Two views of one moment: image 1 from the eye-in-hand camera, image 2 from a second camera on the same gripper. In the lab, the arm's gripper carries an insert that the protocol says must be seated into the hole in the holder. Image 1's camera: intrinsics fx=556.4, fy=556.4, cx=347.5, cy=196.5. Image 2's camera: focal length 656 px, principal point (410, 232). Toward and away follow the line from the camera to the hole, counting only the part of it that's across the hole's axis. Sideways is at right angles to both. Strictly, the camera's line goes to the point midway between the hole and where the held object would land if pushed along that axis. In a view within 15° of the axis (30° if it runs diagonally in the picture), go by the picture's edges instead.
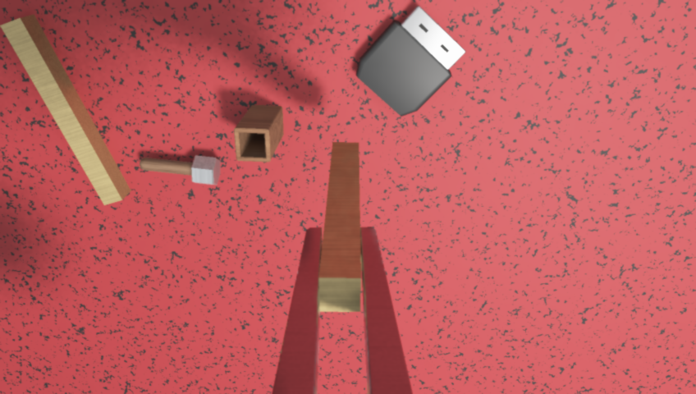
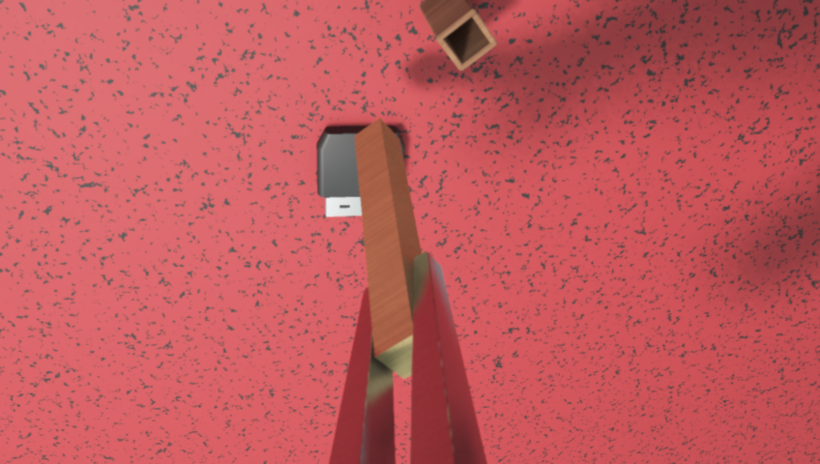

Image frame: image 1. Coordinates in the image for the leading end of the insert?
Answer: (345, 154)

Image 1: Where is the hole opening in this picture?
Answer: (252, 145)

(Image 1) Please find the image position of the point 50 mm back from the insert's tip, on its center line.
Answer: (342, 223)

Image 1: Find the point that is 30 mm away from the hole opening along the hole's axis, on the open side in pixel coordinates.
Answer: (231, 178)

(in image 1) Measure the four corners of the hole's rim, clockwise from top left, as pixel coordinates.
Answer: (238, 132), (264, 133), (265, 158), (240, 157)

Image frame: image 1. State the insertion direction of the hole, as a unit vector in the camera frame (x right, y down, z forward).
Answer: [0.07, -0.45, 0.89]

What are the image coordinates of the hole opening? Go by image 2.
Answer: (467, 41)

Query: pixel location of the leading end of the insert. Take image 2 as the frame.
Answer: (377, 137)

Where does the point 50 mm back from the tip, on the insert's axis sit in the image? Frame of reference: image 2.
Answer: (393, 247)

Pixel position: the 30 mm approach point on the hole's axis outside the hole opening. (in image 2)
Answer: (494, 84)

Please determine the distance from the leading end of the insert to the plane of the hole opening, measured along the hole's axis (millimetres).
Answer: 10.1 mm

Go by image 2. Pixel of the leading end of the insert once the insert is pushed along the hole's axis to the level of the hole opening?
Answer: (373, 121)

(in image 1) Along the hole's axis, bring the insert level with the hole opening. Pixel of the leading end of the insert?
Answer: (347, 144)

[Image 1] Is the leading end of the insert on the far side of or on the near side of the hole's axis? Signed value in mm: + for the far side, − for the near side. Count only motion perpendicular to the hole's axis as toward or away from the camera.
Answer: -15.9

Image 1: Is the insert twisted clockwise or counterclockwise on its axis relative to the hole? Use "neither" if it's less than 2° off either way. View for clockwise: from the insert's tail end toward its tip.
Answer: neither

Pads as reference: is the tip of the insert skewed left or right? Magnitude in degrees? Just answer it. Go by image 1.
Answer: right, 1.5°

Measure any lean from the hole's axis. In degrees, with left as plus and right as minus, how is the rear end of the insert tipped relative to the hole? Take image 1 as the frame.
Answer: -3.3°

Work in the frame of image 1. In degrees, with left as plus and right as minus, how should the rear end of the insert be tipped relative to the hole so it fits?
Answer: +3.3°

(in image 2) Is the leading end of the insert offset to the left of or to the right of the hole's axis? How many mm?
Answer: left, 34.9 mm

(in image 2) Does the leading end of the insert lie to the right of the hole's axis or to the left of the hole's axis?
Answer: left
